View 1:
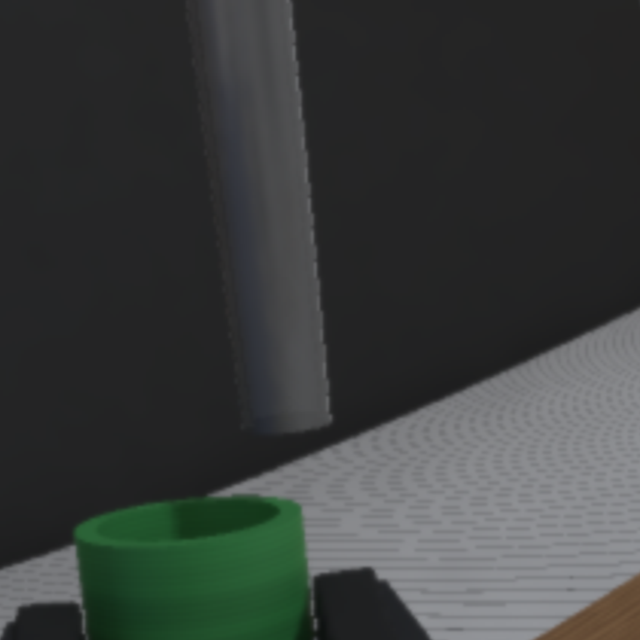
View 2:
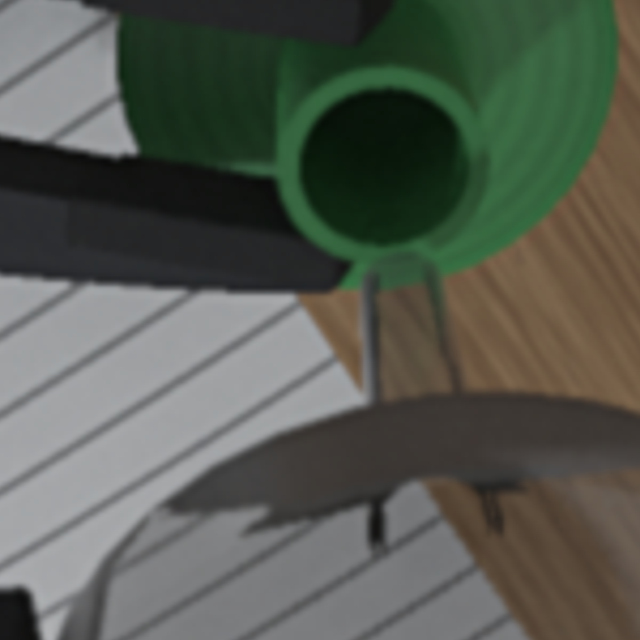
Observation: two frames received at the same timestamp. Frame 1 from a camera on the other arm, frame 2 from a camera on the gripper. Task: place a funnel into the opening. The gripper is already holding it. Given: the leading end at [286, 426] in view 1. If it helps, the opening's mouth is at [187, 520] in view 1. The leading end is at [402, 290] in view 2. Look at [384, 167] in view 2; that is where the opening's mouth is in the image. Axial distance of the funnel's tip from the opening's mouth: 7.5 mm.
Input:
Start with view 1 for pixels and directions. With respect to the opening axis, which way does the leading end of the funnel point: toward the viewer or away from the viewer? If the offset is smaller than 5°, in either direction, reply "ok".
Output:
ok

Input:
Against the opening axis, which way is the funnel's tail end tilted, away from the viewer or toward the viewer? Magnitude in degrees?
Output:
0°

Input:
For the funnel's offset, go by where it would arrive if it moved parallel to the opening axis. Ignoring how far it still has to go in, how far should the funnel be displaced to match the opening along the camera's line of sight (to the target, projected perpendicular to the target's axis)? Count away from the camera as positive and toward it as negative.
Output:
-2.7 mm

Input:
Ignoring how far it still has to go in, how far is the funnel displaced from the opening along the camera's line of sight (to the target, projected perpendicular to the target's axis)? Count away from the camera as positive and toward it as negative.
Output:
+2.7 mm
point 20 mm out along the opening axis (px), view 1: [164, 310]
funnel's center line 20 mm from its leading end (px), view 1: [263, 217]
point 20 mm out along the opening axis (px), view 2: [394, 237]
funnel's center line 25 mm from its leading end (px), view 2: [417, 397]
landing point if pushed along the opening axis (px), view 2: [398, 262]
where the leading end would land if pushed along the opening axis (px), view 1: [295, 502]
